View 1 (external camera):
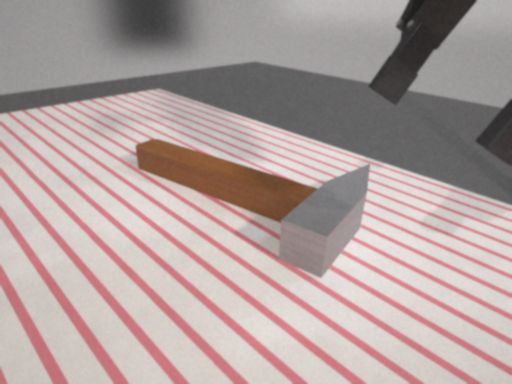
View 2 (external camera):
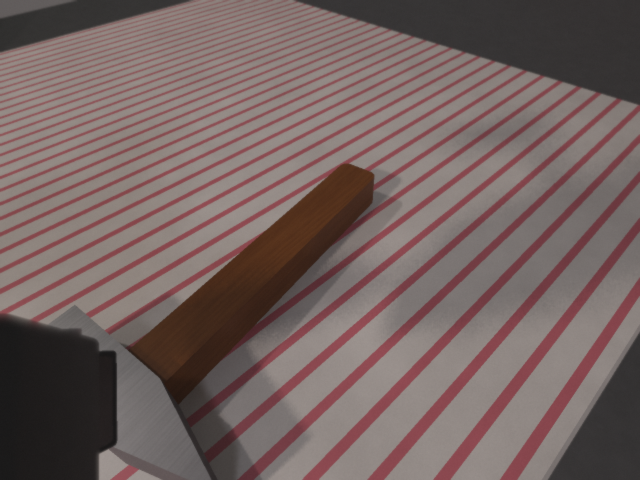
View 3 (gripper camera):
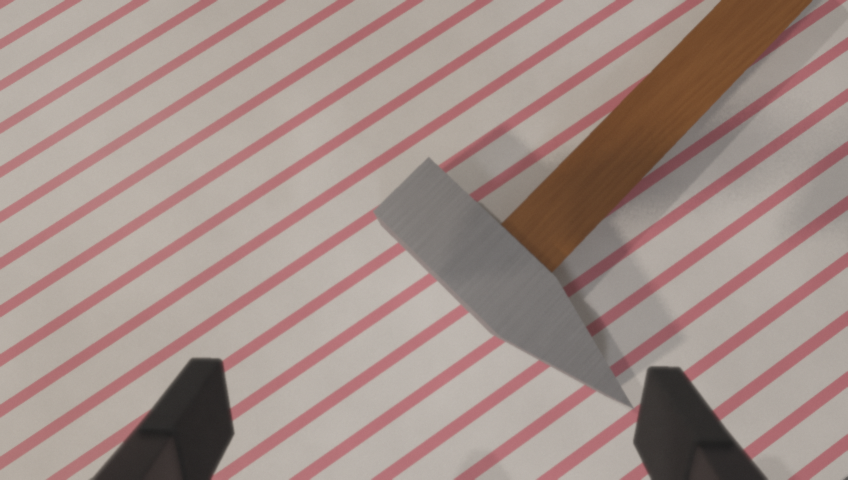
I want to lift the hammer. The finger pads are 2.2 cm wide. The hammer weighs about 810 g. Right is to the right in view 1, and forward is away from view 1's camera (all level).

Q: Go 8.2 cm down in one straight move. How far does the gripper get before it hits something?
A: About 6.1 cm
